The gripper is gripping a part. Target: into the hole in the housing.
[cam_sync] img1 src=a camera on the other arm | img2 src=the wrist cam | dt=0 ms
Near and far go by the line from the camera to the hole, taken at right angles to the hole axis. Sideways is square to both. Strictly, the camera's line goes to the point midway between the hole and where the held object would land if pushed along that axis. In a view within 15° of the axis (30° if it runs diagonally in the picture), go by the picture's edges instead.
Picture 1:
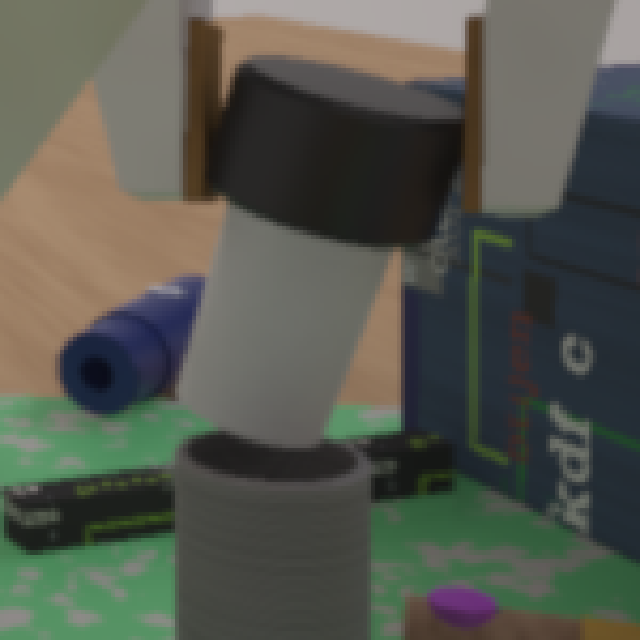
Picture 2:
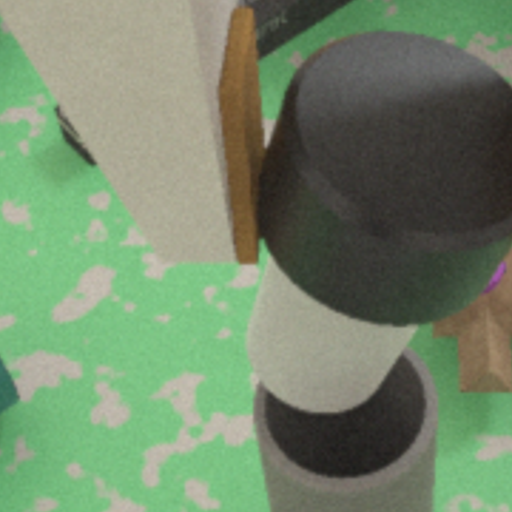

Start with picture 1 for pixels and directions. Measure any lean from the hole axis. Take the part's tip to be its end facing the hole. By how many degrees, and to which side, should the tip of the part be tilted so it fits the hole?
16° to the right
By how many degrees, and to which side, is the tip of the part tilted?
16° to the left
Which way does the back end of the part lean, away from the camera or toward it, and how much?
Toward the camera, 3 degrees.
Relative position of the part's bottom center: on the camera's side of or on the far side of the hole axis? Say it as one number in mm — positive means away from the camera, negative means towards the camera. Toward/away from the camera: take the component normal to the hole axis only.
5.6
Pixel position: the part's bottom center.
[249, 413]
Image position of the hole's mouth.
[270, 454]
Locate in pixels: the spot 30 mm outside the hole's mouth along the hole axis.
[270, 173]
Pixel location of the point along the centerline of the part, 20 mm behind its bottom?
[303, 242]
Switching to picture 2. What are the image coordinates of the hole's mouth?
[345, 403]
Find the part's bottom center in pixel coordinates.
[317, 345]
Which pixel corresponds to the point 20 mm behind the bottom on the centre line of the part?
[367, 242]
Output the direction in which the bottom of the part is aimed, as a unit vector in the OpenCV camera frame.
[-0.28, 0.58, 0.76]
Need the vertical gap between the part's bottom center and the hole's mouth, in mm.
2.6
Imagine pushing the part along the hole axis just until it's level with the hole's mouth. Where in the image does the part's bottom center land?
[319, 358]
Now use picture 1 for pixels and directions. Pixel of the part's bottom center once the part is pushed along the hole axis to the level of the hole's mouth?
[249, 436]
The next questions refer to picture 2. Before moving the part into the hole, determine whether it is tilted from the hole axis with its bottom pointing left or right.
Left
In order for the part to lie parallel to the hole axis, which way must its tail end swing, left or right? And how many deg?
16° left
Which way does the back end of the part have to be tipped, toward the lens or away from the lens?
Away from the lens
